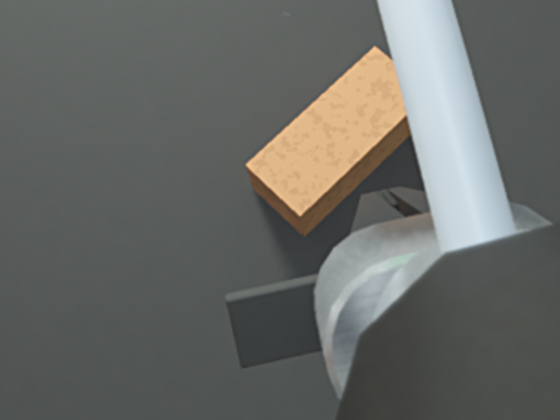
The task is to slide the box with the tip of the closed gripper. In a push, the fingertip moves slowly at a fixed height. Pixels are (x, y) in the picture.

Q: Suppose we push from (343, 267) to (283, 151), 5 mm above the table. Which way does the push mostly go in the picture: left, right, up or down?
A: up

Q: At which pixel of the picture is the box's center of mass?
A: (339, 141)

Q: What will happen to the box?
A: It slides, and turns clockwise by about 50° (seen from above).
